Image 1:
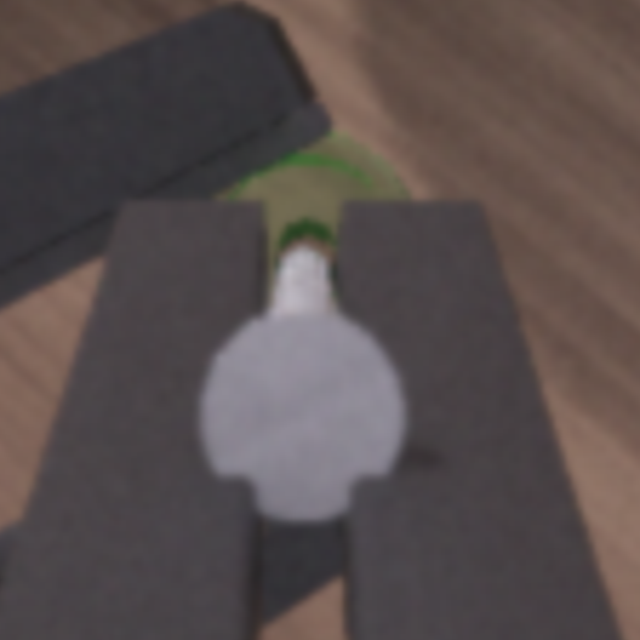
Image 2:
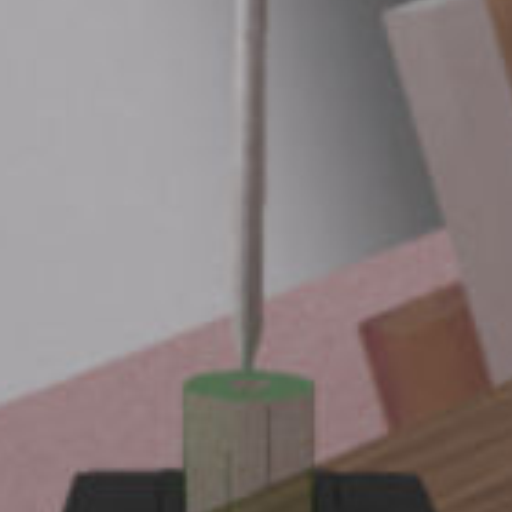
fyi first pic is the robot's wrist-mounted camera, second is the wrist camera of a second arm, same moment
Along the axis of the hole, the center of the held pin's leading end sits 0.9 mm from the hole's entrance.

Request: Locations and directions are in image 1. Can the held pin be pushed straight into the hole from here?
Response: Yes. It's lined up and straight, so push it straight in.
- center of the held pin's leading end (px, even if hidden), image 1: (303, 271)
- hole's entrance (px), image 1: (307, 273)
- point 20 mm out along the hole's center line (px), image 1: (308, 300)
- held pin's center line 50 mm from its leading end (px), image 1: (302, 360)
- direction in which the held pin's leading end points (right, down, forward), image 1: [0.00, 0.18, 0.98]
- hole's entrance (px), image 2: (249, 384)
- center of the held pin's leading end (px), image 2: (247, 375)
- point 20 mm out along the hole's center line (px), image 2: (252, 155)
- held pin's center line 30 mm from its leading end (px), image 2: (250, 30)
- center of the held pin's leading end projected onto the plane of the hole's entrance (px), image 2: (246, 385)
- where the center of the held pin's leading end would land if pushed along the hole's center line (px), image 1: (303, 270)
